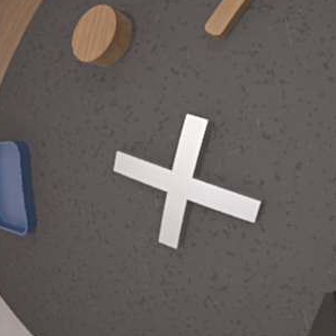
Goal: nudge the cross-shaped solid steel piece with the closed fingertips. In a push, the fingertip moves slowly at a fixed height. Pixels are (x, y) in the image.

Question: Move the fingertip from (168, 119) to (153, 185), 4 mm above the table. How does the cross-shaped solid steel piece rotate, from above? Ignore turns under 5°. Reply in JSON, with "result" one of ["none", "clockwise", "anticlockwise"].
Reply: {"result": "anticlockwise"}
